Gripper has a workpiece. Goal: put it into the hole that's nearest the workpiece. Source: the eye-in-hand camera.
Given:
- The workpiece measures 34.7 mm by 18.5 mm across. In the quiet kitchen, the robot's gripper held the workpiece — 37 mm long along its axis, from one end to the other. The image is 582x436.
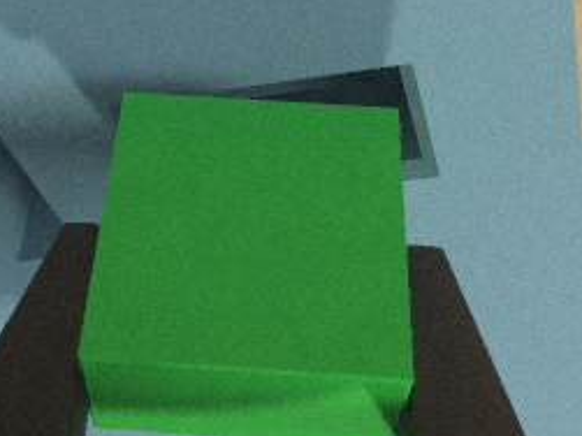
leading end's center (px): x=257, y=142
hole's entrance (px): x=277, y=142
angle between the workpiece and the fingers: 0°
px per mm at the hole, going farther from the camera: 4.4
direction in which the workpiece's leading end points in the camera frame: [0.08, -0.75, 0.66]
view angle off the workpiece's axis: 53°
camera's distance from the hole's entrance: 14.0 cm
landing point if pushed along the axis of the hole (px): x=258, y=128
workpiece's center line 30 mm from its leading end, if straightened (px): x=245, y=352

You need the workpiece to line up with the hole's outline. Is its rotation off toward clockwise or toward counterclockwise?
It's off toward clockwise.

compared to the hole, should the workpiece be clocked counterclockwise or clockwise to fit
counterclockwise

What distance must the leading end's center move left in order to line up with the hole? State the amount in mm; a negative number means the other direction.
-2.6

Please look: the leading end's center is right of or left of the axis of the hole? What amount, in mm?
left, 2.6 mm

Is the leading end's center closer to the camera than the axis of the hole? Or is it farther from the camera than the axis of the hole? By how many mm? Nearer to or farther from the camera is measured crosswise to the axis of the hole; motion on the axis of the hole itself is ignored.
closer, 2.8 mm

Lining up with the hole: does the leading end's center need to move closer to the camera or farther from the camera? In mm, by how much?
farther, 2.8 mm
